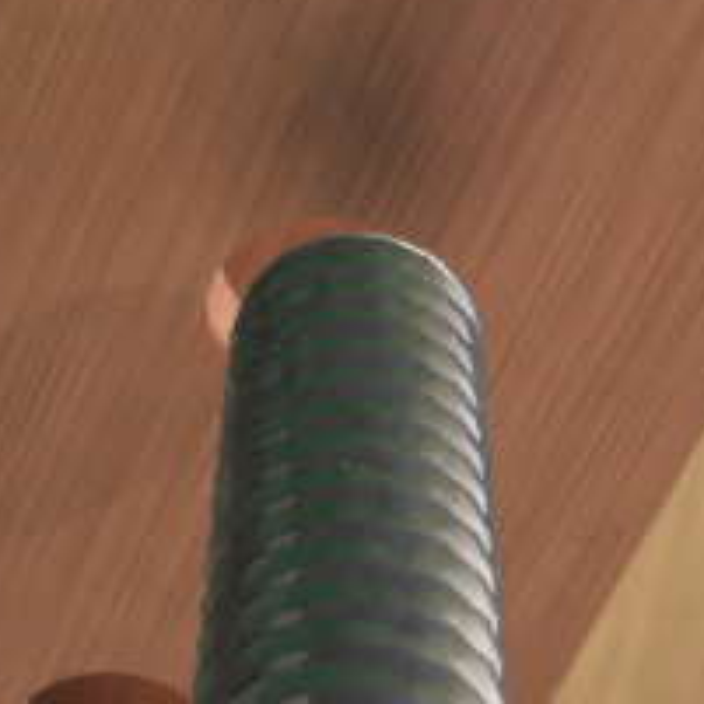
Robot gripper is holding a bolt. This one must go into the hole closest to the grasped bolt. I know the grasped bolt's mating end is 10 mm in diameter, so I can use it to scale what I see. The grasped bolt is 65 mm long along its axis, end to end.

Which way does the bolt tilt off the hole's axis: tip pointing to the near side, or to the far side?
Far side

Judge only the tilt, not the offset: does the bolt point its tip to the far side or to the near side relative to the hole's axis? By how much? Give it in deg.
Far side, 8.4°

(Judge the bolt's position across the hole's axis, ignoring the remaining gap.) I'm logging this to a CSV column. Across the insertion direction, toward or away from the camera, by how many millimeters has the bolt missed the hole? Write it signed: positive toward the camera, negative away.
3.8

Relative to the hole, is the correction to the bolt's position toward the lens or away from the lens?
Away from the lens

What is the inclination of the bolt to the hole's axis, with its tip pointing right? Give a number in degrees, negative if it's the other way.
-2.4

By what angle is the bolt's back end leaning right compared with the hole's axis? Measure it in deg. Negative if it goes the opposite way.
+2.4

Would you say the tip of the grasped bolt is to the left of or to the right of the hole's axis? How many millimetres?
Right, 1.1 mm

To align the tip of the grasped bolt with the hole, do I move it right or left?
Left

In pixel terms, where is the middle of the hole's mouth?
[331, 319]

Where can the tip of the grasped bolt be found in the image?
[356, 336]

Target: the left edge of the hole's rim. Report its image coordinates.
[207, 306]

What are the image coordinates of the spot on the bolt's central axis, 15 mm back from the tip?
[353, 599]

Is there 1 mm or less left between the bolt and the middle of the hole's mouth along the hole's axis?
No

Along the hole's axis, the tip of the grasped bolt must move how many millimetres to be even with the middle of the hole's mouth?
5.2 mm

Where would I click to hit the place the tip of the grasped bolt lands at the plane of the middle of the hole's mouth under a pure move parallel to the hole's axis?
[364, 248]

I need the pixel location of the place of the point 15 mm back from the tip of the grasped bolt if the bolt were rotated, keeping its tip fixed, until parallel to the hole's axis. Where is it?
[328, 651]
